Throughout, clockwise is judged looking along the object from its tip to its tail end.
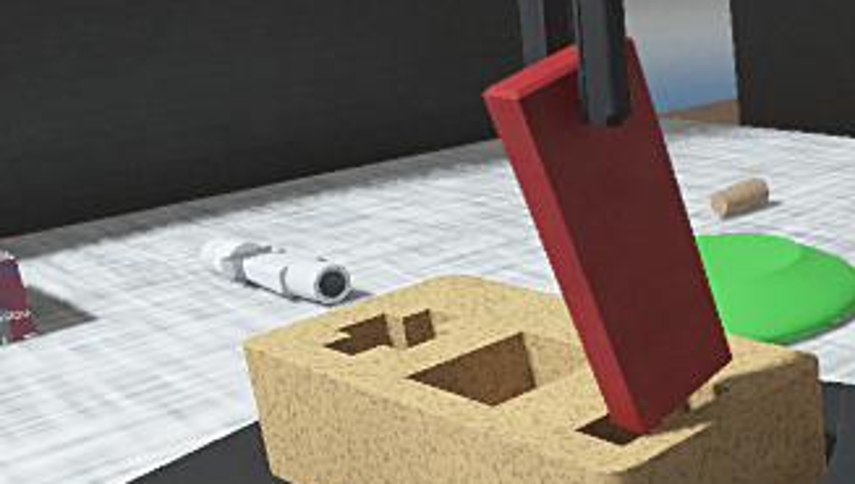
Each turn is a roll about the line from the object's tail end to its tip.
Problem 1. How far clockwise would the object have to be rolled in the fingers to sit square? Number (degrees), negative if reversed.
-7
